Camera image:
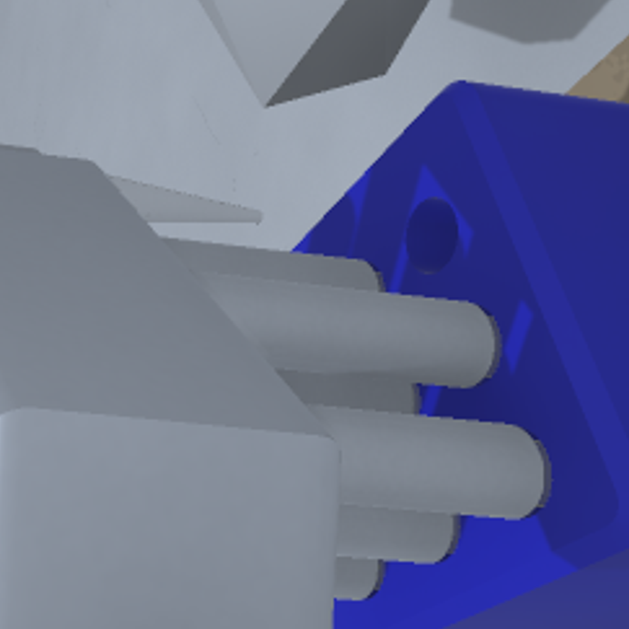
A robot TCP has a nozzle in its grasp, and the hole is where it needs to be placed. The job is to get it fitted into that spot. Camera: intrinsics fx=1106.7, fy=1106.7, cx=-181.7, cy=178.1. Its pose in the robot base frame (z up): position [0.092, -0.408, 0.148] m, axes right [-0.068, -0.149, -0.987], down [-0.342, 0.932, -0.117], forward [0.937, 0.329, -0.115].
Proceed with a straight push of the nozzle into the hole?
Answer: Yes. It's lined up and straight, so slide it straight in.
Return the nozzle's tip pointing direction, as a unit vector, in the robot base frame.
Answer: [0.00, 0.00, -1.00]
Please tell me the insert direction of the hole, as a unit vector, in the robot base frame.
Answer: [0.00, 0.00, -1.00]
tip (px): (259, 217)
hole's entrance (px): (430, 235)
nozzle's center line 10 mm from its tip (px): (185, 208)
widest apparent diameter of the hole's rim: 78 px
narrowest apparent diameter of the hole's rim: 52 px
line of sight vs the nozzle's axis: 62°
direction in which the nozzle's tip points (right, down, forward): [0.99, 0.12, 0.11]
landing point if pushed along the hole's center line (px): (429, 237)
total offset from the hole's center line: 0.3 mm
